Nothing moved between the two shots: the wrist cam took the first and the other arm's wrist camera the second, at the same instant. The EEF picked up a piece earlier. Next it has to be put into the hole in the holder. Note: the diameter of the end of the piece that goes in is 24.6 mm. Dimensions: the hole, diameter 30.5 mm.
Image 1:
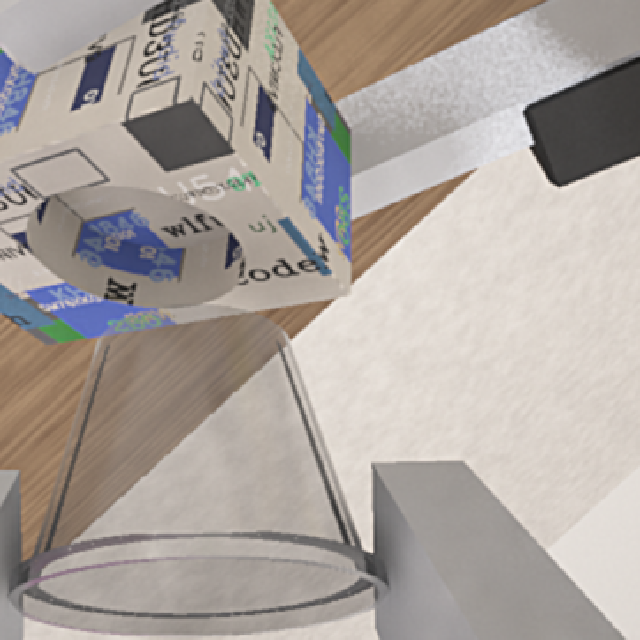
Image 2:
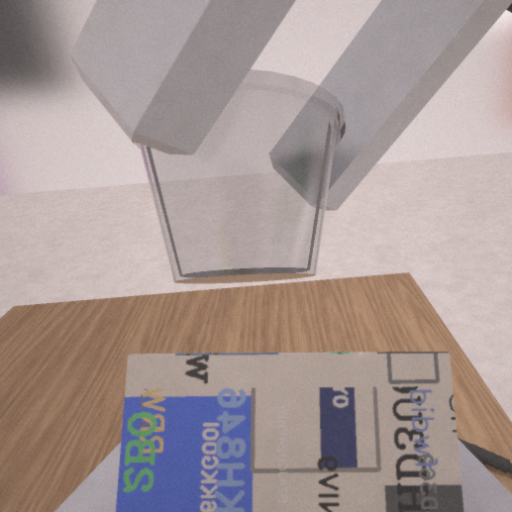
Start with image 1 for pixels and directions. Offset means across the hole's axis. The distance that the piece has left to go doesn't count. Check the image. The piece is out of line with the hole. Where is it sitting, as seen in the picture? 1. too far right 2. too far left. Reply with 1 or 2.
1
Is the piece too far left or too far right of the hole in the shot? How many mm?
Right, 10 mm
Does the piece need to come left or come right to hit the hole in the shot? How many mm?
Left, 10 mm
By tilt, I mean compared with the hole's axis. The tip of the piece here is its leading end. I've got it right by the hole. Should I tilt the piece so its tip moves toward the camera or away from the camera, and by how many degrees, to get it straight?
Tip toward the camera, 3.1°
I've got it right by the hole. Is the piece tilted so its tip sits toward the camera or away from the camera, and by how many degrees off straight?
Tip away from the camera, 3.1°
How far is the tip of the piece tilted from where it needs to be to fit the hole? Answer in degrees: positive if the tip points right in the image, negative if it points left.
-8.4°
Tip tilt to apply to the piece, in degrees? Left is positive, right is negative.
-8.4°
